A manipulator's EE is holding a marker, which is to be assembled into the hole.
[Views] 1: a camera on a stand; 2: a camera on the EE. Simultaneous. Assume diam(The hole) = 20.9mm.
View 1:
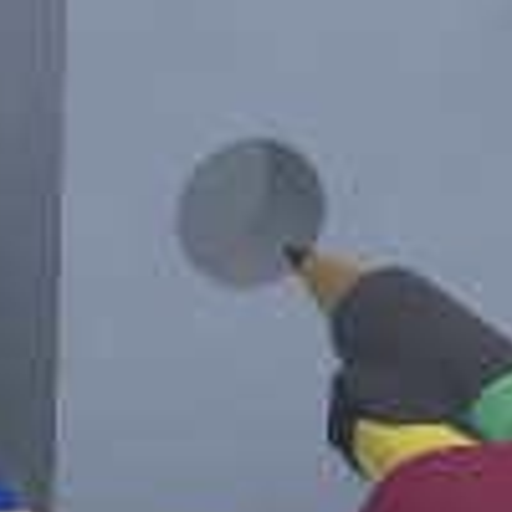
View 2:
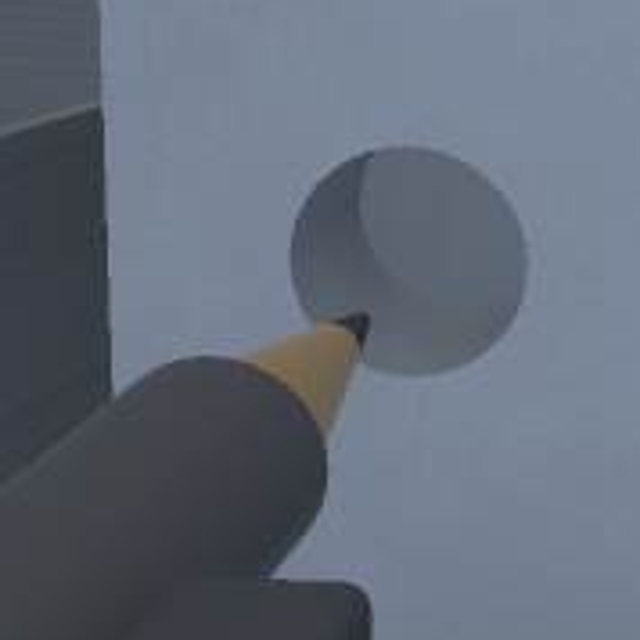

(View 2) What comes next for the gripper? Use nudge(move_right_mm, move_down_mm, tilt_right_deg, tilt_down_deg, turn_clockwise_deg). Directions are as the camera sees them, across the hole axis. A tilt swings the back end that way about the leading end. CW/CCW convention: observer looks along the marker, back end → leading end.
nudge(-0.1, -0.9, 0, 0, 0)
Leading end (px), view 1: (291, 251)
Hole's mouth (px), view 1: (251, 214)
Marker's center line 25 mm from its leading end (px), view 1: (358, 303)
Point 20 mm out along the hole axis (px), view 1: (302, 253)
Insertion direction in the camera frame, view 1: [-0.40, -0.22, 0.89]
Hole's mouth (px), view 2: (408, 262)
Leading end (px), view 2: (361, 320)
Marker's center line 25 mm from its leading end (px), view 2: (263, 417)
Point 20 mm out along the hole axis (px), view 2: (345, 324)
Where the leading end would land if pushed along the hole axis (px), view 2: (410, 272)
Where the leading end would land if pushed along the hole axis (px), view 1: (251, 220)
